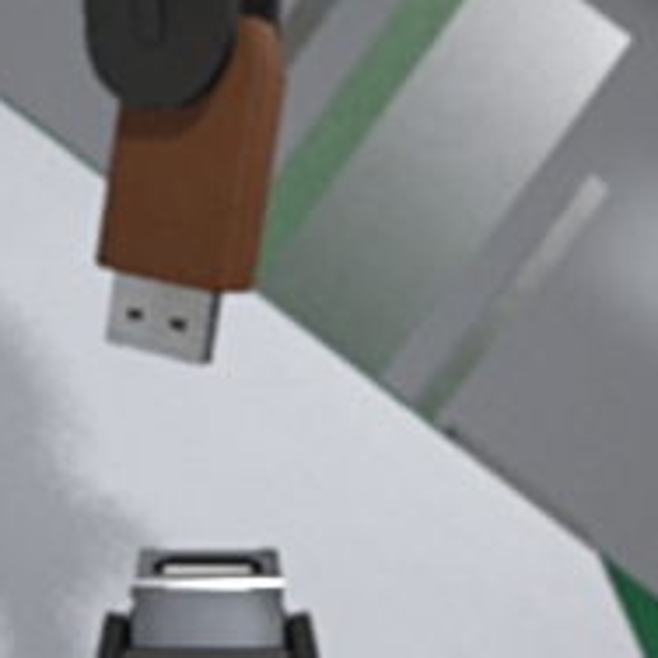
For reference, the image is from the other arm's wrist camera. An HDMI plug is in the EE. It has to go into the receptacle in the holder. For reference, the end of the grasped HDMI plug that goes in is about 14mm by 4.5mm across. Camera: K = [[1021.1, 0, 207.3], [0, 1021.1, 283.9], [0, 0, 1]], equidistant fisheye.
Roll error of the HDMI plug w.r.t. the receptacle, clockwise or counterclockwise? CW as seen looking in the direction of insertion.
Clockwise

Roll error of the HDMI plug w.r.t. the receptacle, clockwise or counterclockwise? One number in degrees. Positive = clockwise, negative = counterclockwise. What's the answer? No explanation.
30

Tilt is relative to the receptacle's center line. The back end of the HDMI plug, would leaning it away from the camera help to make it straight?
No

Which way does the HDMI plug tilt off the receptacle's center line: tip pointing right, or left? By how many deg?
9° left

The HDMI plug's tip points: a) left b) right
a

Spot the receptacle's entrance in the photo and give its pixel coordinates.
(207, 564)

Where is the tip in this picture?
(160, 353)

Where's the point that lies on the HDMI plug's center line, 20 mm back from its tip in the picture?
(185, 190)

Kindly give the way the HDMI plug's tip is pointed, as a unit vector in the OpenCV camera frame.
[-0.16, 0.98, 0.10]

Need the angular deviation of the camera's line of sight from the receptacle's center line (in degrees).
62

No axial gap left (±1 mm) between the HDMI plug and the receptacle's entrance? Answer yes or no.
No

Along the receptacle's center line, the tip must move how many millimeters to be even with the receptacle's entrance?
29.4 mm

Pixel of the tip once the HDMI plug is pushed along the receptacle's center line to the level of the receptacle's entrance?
(164, 567)

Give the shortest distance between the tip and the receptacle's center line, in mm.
5.8
